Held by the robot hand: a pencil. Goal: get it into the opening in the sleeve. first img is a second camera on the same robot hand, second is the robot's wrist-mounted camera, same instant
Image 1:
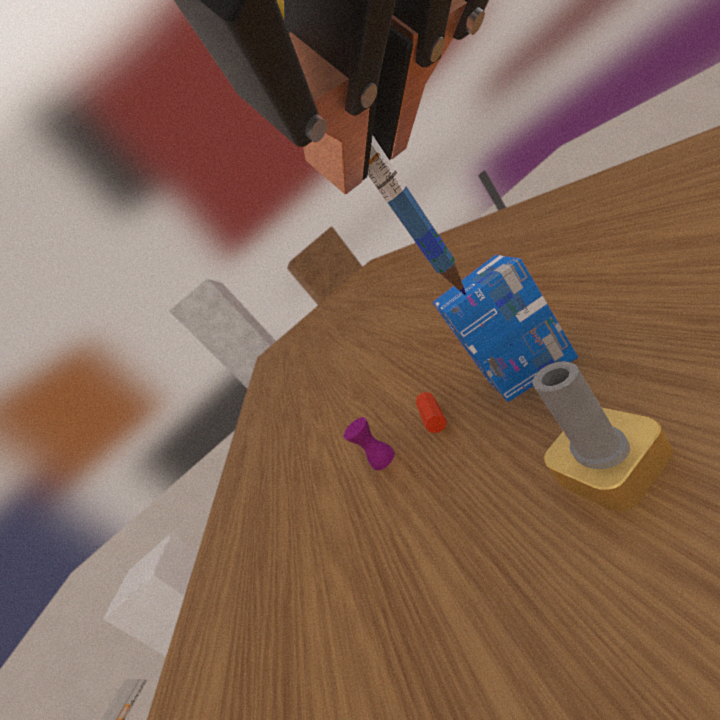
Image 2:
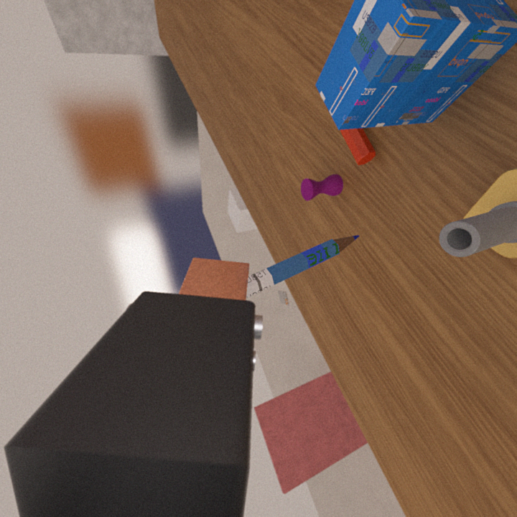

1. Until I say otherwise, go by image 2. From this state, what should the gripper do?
Tilt the pencil's tail end 8 degrees up in the image, pivoting on its leading end. Shift the pencil 13 mm down in the image and 10 mm toward the camera. Then push it straight in.
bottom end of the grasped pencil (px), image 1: (465, 294)
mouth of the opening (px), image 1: (554, 375)
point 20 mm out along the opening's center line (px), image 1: (528, 334)
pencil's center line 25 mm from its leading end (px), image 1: (429, 241)
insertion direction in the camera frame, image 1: [0.62, 0.73, 0.29]
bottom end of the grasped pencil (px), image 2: (358, 235)
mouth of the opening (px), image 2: (457, 239)
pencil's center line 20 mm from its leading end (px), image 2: (321, 253)
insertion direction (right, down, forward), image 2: [0.92, -0.24, 0.32]
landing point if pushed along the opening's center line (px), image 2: (425, 218)
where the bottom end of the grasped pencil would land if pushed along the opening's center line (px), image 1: (517, 372)
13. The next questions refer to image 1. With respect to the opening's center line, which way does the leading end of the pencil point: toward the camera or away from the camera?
away
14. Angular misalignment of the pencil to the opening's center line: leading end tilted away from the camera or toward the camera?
away
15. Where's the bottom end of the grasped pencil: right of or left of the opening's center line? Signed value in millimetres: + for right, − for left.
-10
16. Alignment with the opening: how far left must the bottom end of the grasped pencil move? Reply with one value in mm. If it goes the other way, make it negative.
-10
